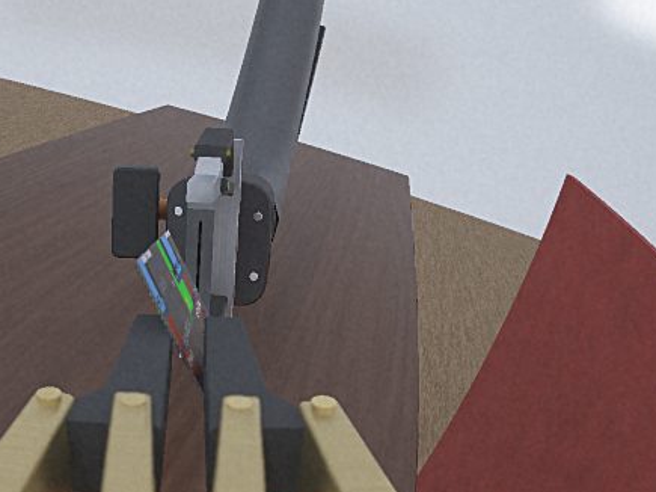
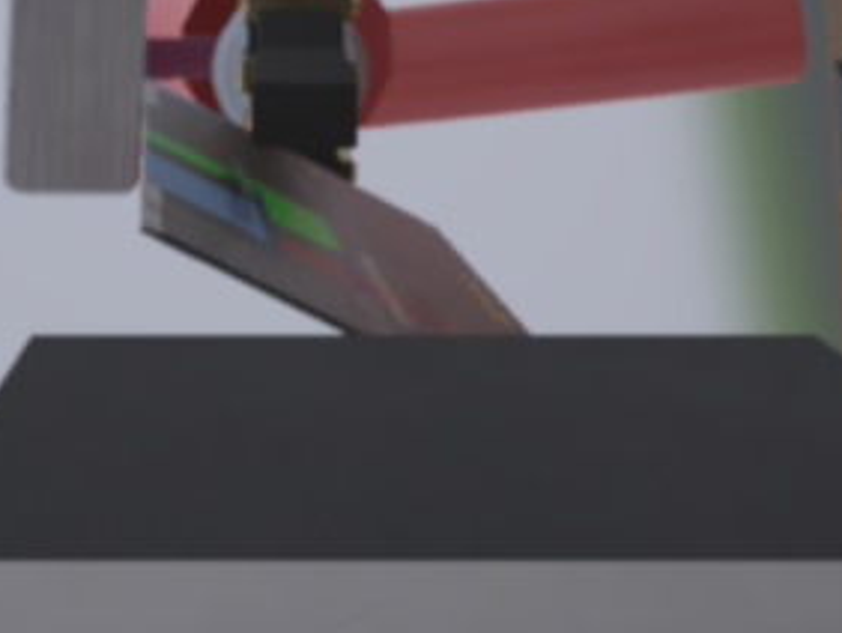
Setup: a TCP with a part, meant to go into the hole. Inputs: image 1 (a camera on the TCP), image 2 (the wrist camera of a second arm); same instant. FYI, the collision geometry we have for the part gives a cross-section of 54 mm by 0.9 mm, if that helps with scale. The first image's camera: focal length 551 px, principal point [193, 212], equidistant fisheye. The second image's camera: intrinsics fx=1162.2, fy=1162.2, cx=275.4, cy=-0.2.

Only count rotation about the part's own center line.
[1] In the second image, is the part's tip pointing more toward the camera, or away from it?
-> toward
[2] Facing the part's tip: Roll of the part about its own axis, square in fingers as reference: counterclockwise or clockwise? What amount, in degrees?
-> 27° clockwise
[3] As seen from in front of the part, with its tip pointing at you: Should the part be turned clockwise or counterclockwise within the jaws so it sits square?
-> counterclockwise
